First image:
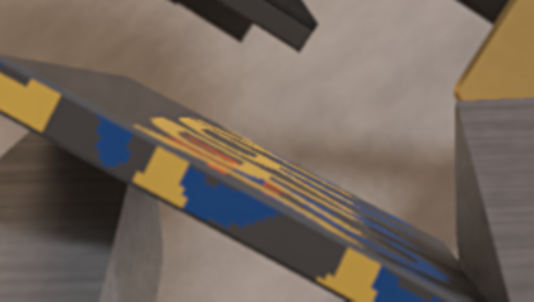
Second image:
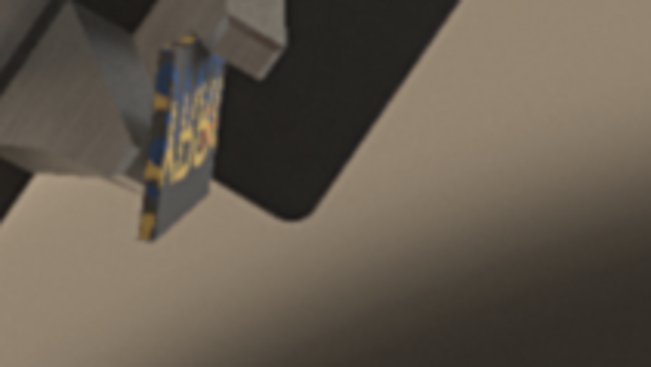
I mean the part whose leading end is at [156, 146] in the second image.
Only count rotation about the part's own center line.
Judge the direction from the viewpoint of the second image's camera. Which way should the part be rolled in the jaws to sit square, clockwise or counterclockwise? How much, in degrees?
29 degrees clockwise
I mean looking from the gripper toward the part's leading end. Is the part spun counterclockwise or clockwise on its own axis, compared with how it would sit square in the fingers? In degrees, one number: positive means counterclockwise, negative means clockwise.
-29
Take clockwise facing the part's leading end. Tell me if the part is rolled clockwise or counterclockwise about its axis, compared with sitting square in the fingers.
counterclockwise
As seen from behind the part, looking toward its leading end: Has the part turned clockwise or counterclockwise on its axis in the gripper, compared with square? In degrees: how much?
29 degrees clockwise
